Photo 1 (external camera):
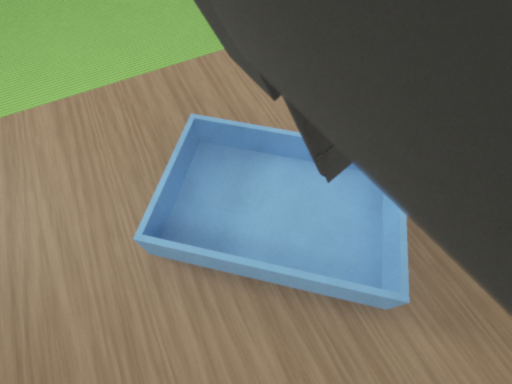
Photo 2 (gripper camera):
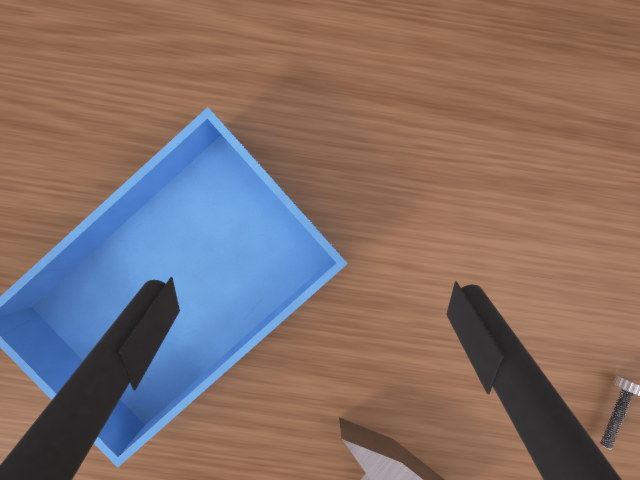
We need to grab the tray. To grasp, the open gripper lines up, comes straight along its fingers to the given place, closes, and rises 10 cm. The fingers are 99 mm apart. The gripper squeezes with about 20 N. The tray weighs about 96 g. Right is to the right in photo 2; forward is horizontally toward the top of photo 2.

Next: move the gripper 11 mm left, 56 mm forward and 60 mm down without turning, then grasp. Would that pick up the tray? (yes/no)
yes

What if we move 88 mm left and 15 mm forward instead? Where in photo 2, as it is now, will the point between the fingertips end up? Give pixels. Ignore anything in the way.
(66, 256)

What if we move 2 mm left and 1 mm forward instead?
(307, 293)

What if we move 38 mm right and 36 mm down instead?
(395, 279)

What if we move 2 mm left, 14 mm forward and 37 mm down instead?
(310, 249)

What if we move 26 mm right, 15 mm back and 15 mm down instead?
(377, 325)

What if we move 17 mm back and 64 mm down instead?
(314, 301)

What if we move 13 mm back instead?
(314, 332)

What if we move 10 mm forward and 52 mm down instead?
(314, 255)
